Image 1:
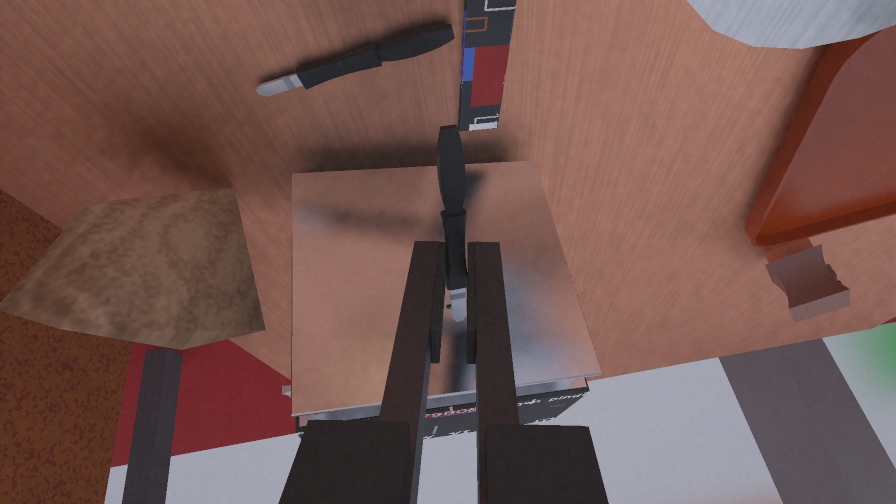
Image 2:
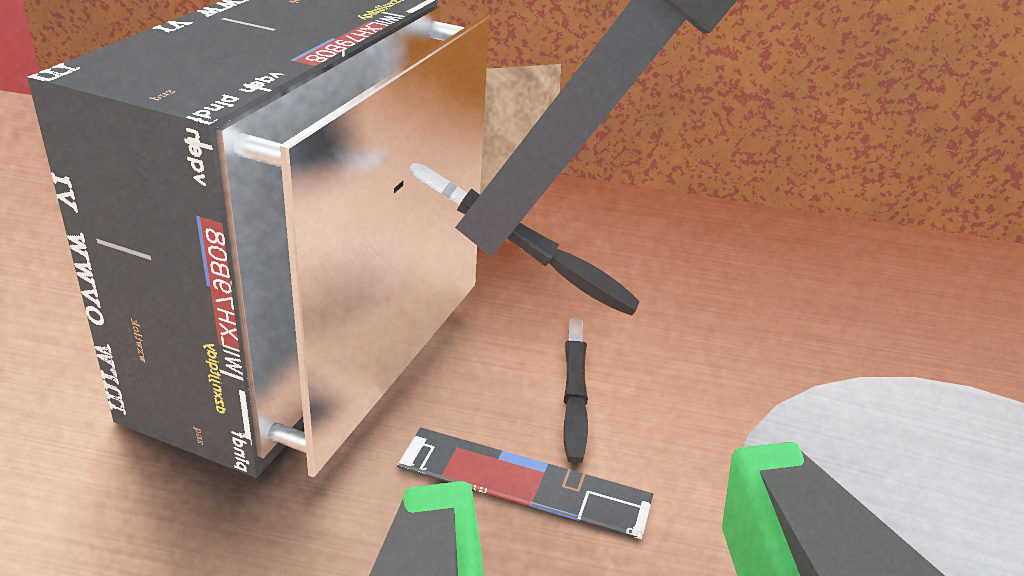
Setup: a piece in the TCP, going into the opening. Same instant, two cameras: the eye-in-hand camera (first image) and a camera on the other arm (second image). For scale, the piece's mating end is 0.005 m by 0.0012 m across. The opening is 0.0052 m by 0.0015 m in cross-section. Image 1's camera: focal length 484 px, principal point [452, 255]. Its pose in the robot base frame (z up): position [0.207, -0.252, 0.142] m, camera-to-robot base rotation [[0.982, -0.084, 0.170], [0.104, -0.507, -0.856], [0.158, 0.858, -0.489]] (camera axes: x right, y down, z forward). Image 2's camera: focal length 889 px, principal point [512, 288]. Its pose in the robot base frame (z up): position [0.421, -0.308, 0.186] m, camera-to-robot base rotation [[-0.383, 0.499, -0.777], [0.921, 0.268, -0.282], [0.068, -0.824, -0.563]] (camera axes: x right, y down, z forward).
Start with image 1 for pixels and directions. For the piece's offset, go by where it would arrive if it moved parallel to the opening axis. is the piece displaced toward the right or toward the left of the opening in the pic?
toward the right

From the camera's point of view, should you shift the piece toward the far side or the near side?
The far side

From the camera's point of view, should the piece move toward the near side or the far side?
Toward the far side.

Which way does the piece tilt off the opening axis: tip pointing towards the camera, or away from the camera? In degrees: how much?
towards, 20°

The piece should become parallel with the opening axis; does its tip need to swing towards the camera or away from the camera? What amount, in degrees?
away, 20°

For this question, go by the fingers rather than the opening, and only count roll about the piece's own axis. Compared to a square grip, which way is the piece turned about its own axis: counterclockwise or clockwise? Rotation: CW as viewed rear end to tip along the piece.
counterclockwise

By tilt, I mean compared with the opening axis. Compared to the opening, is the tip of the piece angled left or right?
Right.

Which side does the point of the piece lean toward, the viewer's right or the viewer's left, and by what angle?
The viewer's right, 14°
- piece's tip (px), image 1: [459, 320]
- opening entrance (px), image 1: [454, 306]
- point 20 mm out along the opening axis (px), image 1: [460, 280]
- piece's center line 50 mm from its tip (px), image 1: [452, 193]
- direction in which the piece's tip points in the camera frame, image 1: [0.05, 0.80, 0.60]
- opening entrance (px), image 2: [398, 186]
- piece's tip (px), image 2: [411, 165]
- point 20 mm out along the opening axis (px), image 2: [466, 205]
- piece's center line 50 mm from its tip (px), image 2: [573, 268]
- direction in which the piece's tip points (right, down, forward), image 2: [-0.84, -0.54, -0.03]
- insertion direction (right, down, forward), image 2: [-0.92, -0.27, 0.28]
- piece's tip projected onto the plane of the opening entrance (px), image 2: [398, 162]
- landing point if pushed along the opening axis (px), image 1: [458, 325]
